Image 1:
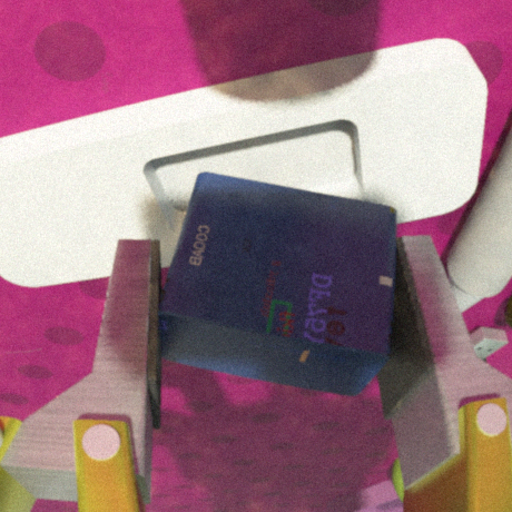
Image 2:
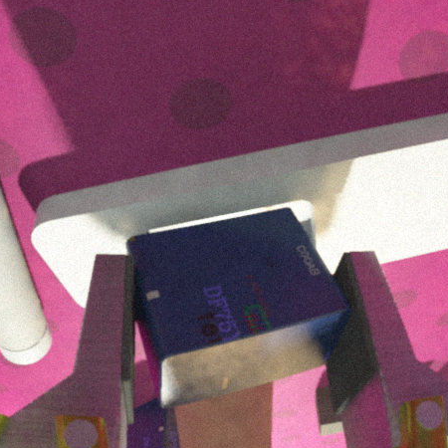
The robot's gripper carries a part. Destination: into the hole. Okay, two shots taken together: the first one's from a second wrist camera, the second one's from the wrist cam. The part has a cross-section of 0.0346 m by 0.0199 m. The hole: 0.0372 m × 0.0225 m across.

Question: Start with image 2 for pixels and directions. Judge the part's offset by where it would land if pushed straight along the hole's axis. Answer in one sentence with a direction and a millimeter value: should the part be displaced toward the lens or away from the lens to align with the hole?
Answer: It should be displaced 5.4 mm away from the lens.
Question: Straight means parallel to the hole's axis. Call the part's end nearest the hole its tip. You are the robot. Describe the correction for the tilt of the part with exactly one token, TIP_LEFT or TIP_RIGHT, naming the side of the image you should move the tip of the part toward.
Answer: TIP_RIGHT
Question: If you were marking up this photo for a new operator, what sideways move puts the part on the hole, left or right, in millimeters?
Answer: Right, 5.0 mm
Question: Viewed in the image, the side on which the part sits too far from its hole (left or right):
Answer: Left
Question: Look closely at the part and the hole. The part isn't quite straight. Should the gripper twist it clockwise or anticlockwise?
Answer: anticlockwise
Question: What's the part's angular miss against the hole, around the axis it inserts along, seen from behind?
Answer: 16.6 degrees clockwise
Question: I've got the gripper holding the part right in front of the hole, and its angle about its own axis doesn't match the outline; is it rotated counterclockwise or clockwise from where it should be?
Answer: It's rotated 16.6° clockwise from where it should be.
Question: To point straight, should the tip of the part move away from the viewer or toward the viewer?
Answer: toward
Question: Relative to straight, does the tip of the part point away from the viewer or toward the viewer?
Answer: away
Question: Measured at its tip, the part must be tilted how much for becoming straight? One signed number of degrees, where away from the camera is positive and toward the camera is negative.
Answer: -2.5°
